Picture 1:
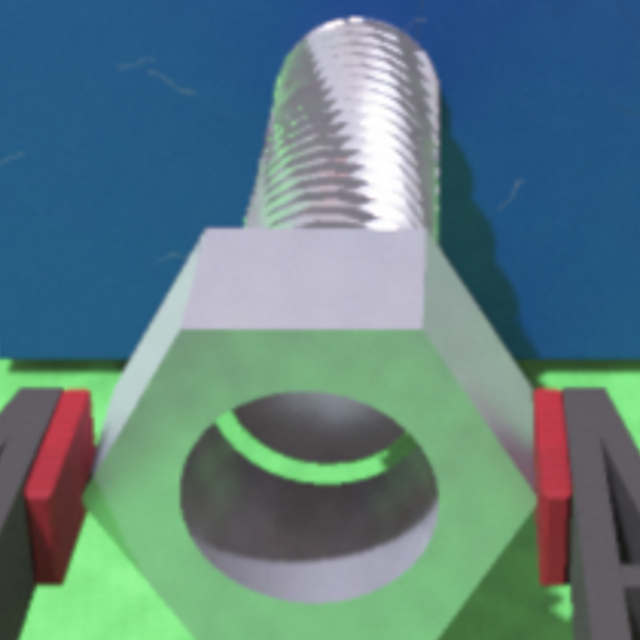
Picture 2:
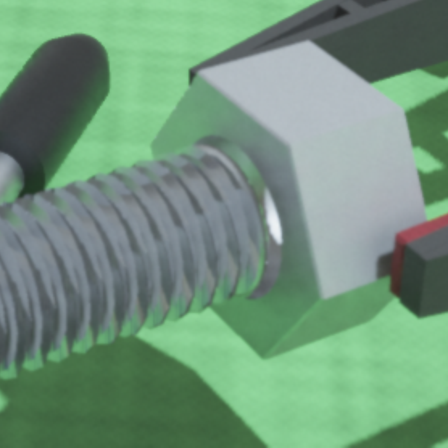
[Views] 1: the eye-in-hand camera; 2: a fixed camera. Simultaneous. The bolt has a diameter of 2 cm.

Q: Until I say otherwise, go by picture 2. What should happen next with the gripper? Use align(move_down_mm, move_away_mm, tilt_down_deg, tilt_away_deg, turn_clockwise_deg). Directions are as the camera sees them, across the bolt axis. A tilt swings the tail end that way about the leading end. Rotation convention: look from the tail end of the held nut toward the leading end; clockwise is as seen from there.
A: align(0.0, 0.0, 0, 0, 0)
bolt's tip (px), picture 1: (323, 380)
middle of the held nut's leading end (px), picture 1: (323, 386)
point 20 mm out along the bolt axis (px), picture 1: (307, 516)
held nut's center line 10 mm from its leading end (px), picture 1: (315, 450)
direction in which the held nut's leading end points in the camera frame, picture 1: [0.00, -0.47, 0.88]
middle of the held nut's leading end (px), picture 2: (229, 217)
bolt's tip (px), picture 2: (224, 218)
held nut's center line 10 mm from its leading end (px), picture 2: (295, 196)
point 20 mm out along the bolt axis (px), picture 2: (353, 177)
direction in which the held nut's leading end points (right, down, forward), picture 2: [-0.87, 0.23, -0.45]
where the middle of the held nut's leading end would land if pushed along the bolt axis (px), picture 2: (224, 219)
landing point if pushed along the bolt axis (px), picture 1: (323, 381)
